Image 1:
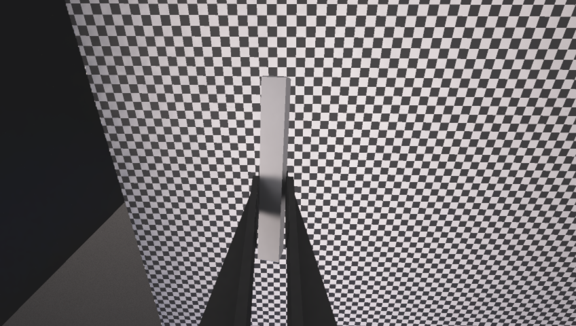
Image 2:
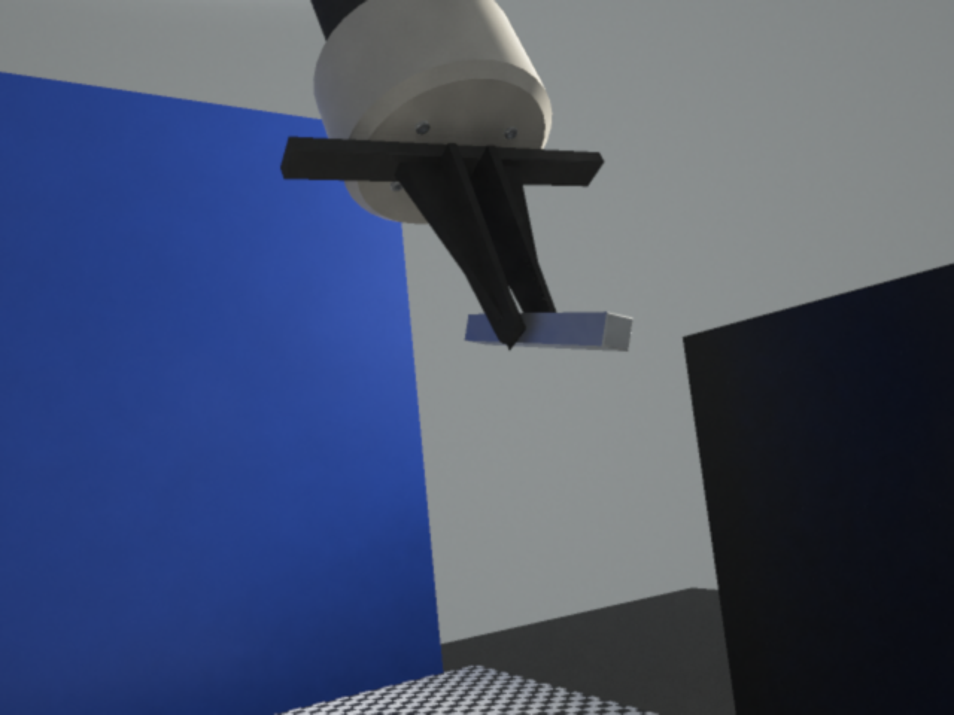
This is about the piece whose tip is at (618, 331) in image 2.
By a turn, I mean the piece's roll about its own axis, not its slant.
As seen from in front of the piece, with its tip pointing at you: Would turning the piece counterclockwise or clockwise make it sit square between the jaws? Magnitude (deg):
Counterclockwise, 14°
